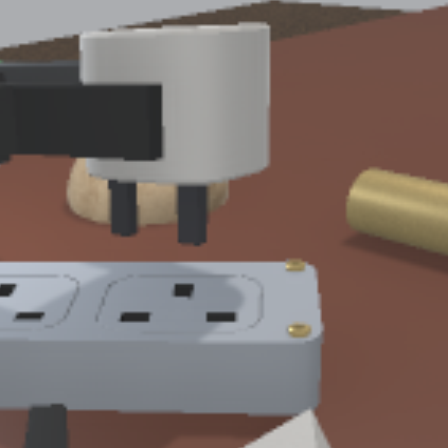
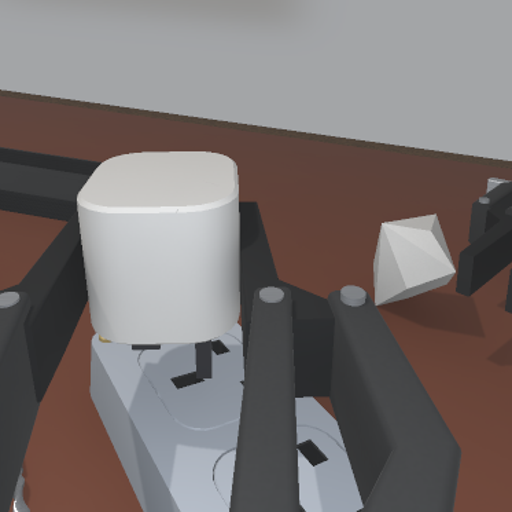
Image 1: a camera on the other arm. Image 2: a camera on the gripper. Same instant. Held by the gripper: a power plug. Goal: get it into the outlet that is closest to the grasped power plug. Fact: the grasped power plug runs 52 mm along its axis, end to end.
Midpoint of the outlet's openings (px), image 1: (181, 301)
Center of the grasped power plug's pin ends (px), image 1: (178, 231)
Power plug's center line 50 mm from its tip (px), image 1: (174, 37)
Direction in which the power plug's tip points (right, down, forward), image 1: [0.05, 0.94, 0.34]
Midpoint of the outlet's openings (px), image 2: (209, 373)
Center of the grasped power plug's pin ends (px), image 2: (173, 346)
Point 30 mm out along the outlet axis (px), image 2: (217, 286)
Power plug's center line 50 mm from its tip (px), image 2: (163, 183)
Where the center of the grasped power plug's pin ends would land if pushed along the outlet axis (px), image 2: (169, 388)
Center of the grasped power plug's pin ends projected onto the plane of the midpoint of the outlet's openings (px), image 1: (180, 280)
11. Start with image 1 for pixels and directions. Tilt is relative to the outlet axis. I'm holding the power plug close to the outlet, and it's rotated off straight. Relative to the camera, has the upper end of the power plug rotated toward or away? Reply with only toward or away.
away
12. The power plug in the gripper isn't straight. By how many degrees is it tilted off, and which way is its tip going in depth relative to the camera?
7°, tip toward the camera
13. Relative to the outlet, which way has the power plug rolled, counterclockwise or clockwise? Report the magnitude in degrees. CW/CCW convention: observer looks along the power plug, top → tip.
Clockwise, 30 deg
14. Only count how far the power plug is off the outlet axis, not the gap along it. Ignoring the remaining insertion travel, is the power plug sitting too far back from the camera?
Yes.
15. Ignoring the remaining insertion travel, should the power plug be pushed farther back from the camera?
No.
